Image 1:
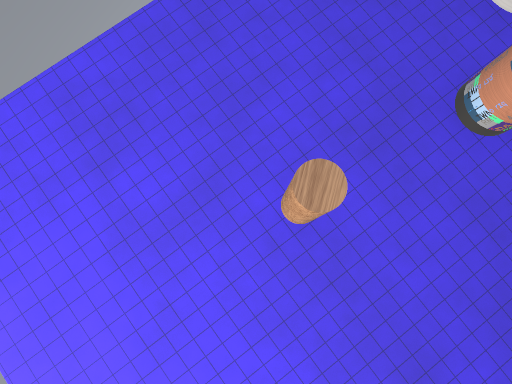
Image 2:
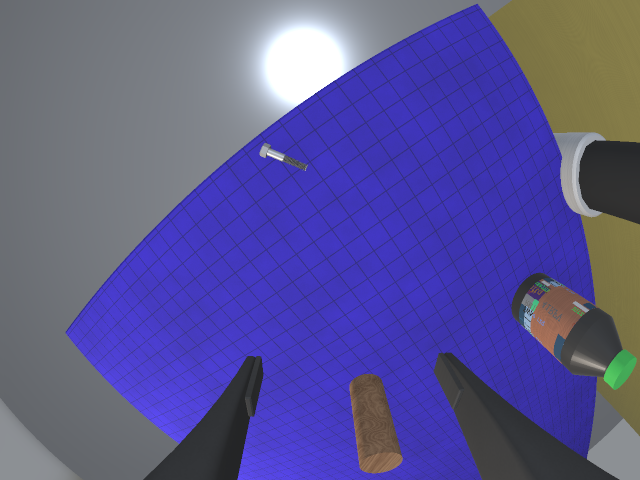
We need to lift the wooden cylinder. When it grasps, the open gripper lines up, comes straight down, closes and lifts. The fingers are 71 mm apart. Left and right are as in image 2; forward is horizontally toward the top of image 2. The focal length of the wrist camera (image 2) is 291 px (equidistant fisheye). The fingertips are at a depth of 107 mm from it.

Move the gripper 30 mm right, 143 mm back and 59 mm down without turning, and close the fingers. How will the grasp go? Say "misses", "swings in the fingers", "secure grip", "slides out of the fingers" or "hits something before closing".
secure grip

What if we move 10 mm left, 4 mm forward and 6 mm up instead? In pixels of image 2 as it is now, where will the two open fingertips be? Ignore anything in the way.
(233, 366) and (419, 366)

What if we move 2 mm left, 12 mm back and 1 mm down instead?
(262, 384) and (425, 381)

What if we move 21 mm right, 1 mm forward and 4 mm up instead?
(315, 370) and (482, 358)

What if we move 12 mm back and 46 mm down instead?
(278, 328) and (404, 327)

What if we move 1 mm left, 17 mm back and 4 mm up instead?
(264, 400) and (428, 396)

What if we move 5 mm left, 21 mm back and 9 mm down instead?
(258, 386) and (409, 384)

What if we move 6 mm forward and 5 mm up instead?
(259, 362) and (442, 358)

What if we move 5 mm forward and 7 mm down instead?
(264, 344) and (432, 342)
